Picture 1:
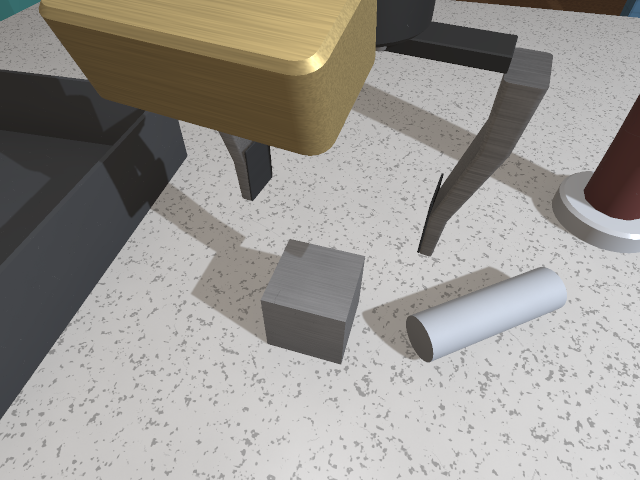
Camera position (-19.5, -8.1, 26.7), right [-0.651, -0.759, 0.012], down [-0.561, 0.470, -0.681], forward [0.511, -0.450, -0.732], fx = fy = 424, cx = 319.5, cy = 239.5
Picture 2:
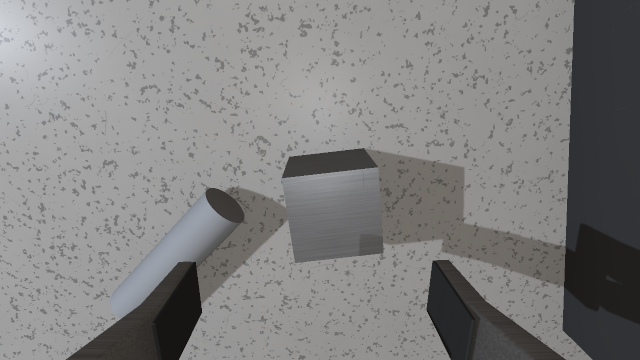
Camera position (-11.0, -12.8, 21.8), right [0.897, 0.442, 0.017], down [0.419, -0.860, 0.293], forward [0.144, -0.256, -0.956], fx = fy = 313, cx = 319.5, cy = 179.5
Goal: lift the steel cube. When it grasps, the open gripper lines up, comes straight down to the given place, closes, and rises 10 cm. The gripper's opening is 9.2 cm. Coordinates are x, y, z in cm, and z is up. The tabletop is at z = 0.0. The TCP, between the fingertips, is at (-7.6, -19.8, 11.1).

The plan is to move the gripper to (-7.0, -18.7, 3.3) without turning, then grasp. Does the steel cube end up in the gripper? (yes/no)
yes

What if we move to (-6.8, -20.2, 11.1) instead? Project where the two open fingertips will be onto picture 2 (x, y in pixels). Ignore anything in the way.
(215, 302) and (441, 300)

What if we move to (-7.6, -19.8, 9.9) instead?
(209, 270) and (419, 268)

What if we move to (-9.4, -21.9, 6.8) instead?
(181, 255) and (352, 254)

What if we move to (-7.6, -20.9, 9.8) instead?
(201, 288) and (405, 286)
